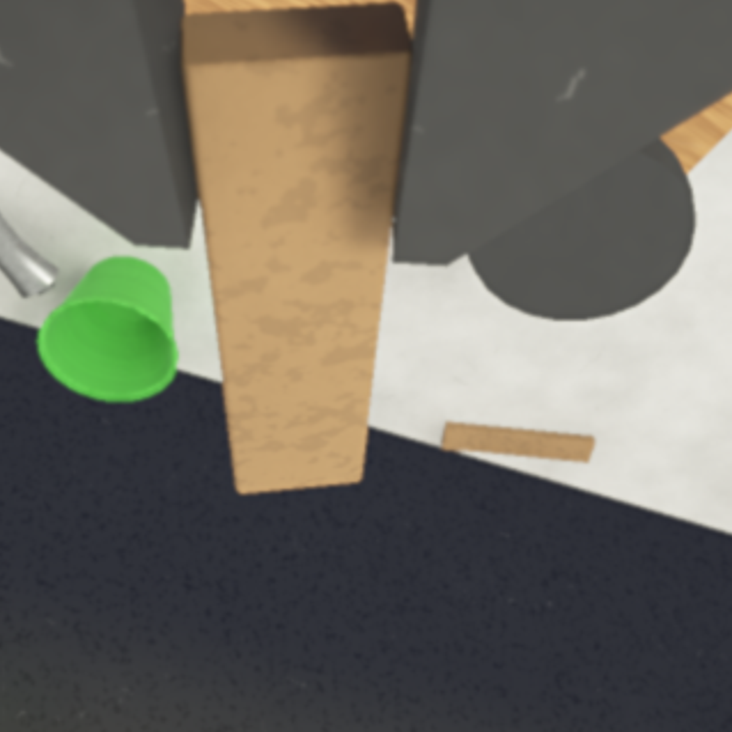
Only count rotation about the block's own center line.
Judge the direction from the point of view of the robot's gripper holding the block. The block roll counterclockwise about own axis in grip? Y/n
yes
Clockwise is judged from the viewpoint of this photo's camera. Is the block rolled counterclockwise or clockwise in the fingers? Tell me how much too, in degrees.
counterclockwise, 10°
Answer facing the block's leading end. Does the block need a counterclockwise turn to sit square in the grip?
yes
